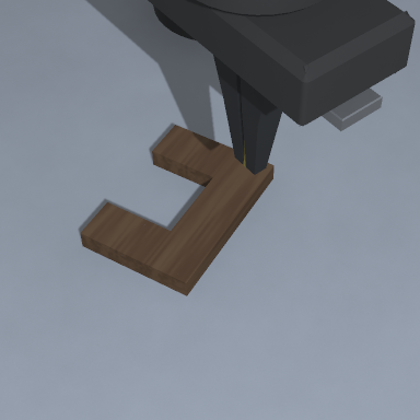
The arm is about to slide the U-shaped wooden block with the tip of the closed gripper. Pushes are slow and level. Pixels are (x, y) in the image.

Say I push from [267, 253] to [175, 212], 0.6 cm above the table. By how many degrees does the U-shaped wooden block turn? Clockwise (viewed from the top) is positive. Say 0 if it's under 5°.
21
